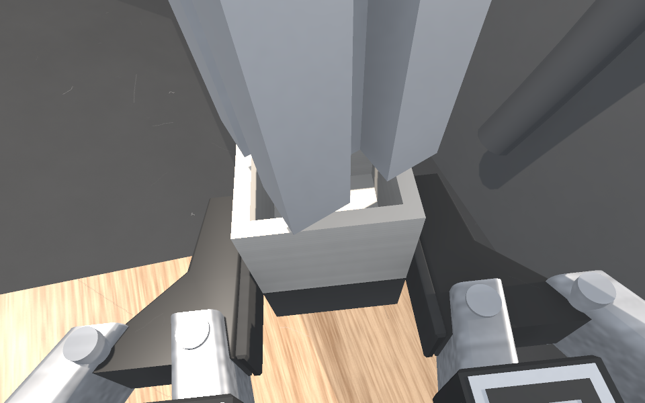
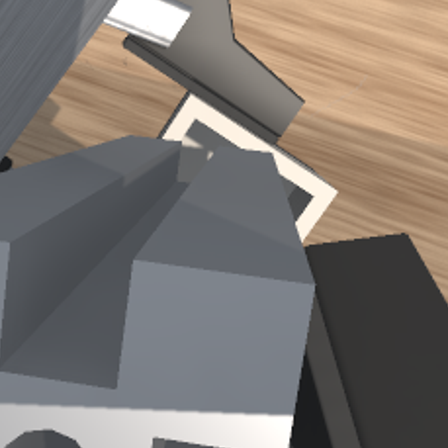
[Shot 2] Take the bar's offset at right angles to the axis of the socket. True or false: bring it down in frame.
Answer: True
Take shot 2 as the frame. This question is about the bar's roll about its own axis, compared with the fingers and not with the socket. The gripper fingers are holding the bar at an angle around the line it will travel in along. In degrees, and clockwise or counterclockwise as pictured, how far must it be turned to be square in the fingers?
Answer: 14 degrees, counterclockwise
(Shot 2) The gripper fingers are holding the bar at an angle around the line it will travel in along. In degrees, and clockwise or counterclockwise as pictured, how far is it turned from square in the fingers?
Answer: 14 degrees, clockwise
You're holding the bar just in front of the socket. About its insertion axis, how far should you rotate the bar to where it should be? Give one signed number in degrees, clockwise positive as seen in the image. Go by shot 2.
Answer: +26°
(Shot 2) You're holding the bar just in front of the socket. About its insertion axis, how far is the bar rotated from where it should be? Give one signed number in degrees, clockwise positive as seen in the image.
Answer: -26°
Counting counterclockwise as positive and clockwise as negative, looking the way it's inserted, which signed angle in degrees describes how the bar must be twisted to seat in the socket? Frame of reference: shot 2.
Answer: -26°
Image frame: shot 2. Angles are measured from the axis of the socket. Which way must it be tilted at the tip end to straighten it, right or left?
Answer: left
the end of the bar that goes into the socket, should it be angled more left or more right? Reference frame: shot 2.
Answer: left
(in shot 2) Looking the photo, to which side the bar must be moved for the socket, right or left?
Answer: Right
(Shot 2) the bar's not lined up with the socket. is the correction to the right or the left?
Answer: to the right
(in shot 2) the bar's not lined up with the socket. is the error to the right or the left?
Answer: to the left
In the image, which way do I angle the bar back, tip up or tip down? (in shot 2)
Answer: Tip up
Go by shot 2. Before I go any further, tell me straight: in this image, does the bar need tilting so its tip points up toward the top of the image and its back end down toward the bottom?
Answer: Yes
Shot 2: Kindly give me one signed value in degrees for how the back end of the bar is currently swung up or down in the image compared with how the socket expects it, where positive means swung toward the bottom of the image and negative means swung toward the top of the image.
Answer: -2°
